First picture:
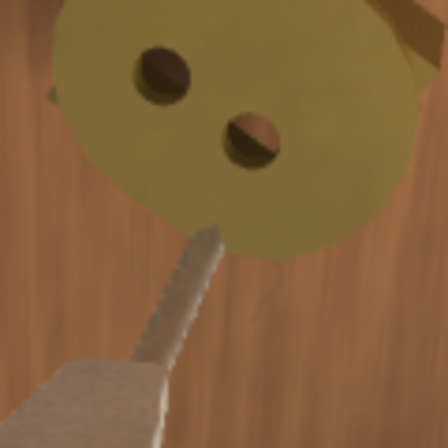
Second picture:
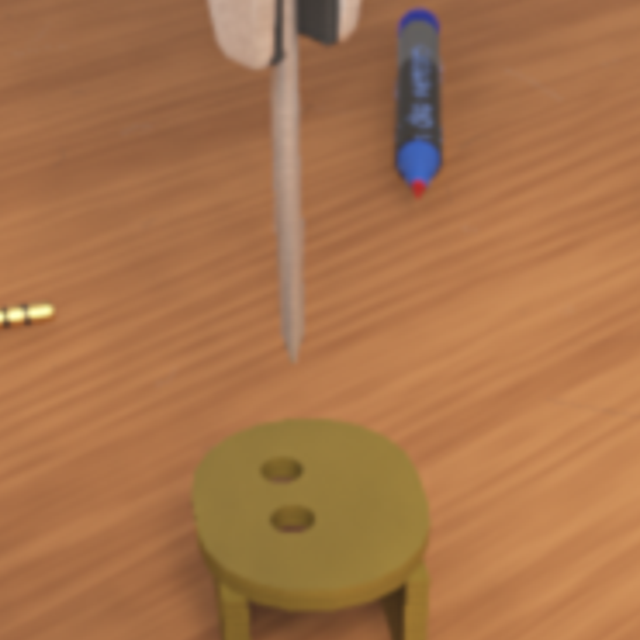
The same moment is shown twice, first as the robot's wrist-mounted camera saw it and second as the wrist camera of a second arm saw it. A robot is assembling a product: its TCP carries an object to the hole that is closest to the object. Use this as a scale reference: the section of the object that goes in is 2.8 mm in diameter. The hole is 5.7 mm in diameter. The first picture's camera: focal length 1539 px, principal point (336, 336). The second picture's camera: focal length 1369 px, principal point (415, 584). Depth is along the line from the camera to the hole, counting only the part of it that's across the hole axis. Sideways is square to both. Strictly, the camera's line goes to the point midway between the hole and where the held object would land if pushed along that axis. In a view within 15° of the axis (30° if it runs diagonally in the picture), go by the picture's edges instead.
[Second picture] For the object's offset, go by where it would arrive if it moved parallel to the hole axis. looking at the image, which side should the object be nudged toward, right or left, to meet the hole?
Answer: left
